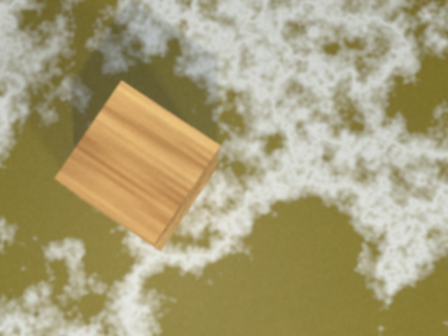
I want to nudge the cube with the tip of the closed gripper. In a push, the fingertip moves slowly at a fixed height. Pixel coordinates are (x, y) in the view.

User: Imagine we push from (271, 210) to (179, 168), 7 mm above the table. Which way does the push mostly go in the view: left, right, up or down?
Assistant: left

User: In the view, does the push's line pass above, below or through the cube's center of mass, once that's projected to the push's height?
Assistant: Above it

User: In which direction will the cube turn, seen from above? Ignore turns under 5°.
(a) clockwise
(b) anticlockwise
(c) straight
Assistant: b
